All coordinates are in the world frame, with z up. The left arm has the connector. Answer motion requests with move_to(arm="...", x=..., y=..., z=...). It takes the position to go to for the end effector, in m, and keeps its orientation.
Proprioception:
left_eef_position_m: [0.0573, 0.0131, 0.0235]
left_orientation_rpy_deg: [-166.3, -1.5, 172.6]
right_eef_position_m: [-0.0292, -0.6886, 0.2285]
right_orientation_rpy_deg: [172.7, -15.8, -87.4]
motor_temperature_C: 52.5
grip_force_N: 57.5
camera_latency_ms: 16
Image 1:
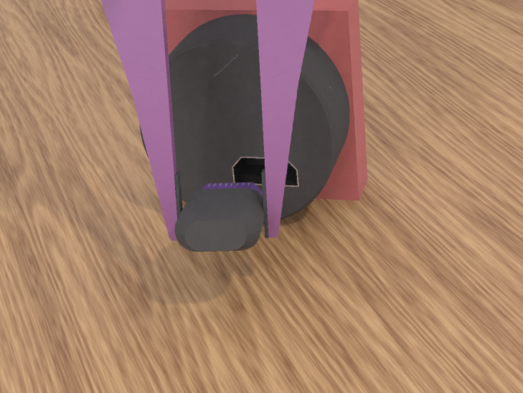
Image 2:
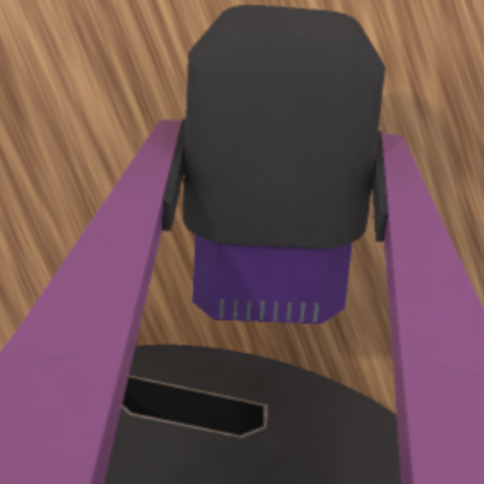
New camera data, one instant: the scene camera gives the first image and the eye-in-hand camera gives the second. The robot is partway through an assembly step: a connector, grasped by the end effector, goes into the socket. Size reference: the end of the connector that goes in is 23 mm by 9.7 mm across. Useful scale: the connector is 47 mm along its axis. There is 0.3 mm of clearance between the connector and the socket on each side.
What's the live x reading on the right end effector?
-0.0292 m
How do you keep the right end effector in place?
move_to(arm="right", x=-0.0292, y=-0.6886, z=0.2285)
